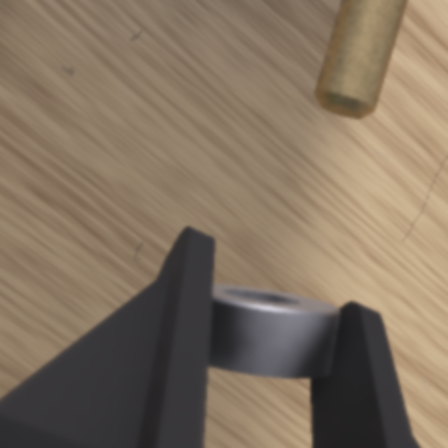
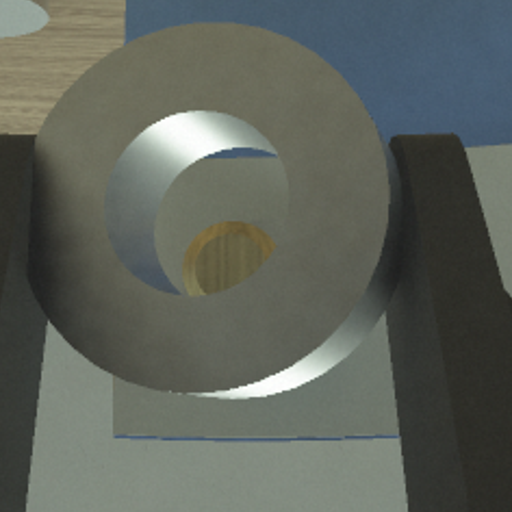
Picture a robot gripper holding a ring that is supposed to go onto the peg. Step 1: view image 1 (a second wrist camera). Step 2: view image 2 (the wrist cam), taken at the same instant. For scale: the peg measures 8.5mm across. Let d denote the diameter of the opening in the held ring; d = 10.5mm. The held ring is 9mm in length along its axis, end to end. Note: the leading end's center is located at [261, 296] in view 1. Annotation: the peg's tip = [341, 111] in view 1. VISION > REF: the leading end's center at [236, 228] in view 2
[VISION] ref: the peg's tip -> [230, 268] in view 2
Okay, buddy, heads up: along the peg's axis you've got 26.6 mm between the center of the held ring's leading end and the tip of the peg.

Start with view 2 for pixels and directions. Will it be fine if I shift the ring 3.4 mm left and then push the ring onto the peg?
Not yet. Tilt the ring's rear end 9° right and 3° down in the image, pivoting on its leading end. Then make that move, and push it straight on.
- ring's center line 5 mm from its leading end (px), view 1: [255, 333]
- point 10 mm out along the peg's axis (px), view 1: [320, 183]
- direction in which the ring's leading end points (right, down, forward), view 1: [0.15, -0.98, -0.11]
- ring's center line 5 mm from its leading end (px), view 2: [212, 213]
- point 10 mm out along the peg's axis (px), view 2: [215, 257]
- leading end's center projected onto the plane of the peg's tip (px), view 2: [271, 265]
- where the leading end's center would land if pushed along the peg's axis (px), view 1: [318, 103]
